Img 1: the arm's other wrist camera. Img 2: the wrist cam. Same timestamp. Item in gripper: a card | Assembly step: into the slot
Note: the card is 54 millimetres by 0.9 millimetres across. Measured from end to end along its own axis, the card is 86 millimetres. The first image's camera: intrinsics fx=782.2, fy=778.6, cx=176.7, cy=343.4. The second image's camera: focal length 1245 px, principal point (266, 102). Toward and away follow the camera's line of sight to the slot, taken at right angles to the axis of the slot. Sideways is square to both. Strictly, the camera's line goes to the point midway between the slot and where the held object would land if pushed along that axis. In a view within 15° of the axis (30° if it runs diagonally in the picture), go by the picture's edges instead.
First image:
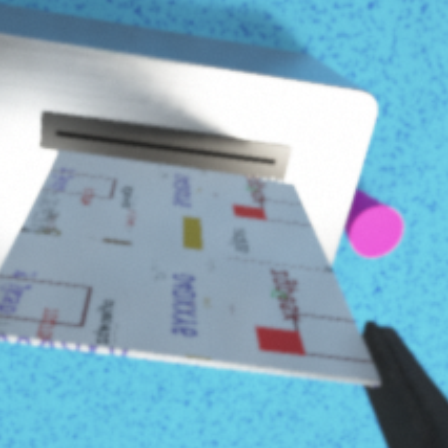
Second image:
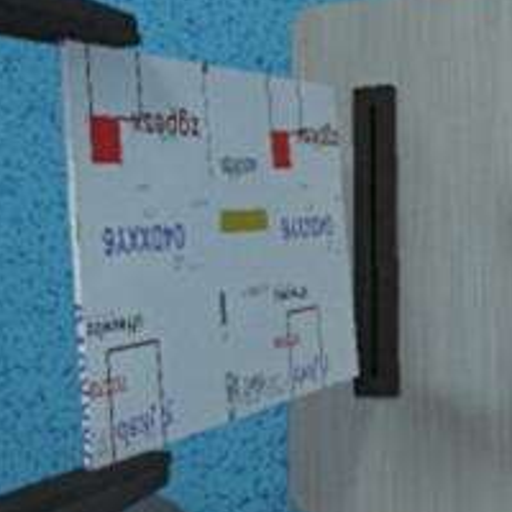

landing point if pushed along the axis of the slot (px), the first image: (168, 148)
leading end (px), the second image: (343, 229)
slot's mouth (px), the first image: (169, 148)
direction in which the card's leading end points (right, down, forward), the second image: [0.45, 0.06, 0.89]
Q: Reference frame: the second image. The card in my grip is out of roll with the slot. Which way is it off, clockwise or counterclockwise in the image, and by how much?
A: Counterclockwise, by 2°.
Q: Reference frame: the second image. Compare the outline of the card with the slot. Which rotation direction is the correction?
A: Clockwise
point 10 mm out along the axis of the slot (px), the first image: (174, 160)
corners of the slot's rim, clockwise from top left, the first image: (60, 131), (272, 159), (271, 164), (60, 136)
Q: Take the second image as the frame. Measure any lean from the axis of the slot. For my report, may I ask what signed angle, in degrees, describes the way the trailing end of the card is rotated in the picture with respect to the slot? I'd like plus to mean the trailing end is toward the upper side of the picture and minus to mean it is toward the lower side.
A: -8°
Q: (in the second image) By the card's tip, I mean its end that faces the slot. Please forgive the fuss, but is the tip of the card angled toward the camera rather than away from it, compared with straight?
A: No
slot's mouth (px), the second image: (373, 237)
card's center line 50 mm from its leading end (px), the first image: (177, 253)
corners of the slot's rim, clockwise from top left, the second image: (369, 108), (375, 108), (377, 372), (371, 372)
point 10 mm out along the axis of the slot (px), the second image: (353, 231)
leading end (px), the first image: (177, 168)
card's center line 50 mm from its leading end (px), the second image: (213, 239)
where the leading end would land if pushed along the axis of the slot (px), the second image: (374, 237)
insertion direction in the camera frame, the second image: [0.45, 0.20, 0.87]
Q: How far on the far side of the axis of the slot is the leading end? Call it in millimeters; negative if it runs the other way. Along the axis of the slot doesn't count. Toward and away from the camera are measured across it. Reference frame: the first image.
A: 0.1
